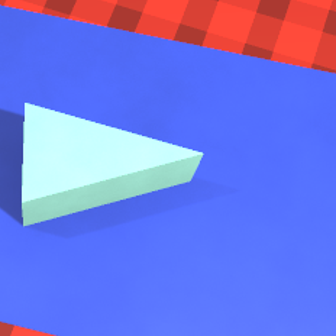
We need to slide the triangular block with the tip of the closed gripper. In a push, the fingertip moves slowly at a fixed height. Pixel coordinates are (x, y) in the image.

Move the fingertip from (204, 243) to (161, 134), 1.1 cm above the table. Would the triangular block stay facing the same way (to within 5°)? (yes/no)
no

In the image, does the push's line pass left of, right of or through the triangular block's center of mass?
Right of it

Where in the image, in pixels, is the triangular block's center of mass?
(81, 166)

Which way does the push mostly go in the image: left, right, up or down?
up
